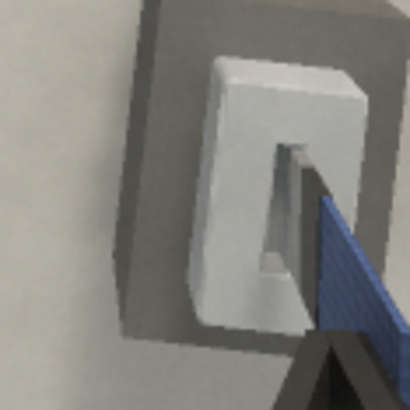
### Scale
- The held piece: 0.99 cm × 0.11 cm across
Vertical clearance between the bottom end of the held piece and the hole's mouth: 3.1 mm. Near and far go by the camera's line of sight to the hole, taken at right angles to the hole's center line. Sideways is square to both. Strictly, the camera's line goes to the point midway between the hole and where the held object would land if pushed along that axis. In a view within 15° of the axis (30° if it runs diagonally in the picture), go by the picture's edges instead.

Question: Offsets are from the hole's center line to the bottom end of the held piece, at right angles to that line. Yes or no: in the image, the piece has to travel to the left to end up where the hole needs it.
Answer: Yes

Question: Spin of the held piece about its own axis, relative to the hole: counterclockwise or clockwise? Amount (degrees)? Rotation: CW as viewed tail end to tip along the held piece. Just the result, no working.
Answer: 5° counterclockwise

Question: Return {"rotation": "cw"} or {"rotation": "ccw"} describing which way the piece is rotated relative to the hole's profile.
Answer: {"rotation": "ccw"}

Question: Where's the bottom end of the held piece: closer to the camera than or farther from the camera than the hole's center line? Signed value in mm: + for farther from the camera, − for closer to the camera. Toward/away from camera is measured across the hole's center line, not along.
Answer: -1

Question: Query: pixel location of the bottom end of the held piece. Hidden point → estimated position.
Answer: (296, 209)

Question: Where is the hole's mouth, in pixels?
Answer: (283, 210)

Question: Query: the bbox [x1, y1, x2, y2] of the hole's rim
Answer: [262, 145, 303, 275]

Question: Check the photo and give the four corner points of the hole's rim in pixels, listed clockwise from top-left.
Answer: (277, 145), (303, 148), (289, 275), (262, 272)

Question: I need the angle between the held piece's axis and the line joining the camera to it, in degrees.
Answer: 24

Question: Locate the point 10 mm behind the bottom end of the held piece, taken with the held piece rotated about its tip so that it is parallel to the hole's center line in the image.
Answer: (327, 268)

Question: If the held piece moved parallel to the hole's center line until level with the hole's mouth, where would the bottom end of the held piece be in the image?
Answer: (288, 193)
